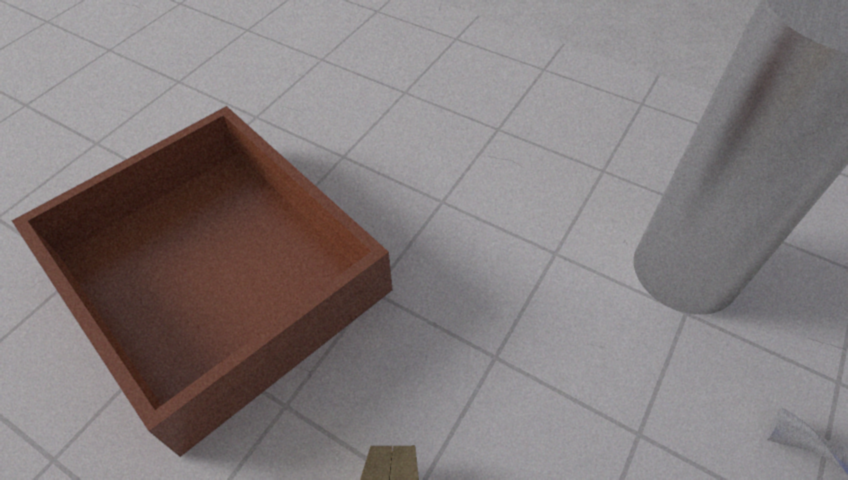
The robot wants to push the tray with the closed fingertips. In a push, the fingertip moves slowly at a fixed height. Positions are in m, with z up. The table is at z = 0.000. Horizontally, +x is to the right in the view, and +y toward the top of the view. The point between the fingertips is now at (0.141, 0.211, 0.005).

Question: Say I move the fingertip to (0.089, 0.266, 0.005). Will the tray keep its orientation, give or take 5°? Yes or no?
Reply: Yes
